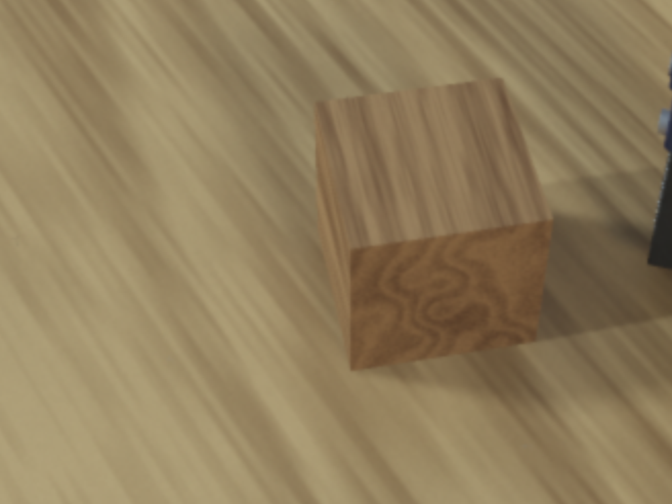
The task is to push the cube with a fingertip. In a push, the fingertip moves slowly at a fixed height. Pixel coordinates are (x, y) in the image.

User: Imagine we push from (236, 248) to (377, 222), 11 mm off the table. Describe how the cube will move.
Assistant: It slides, and turns clockwise by about 25° (seen from above).
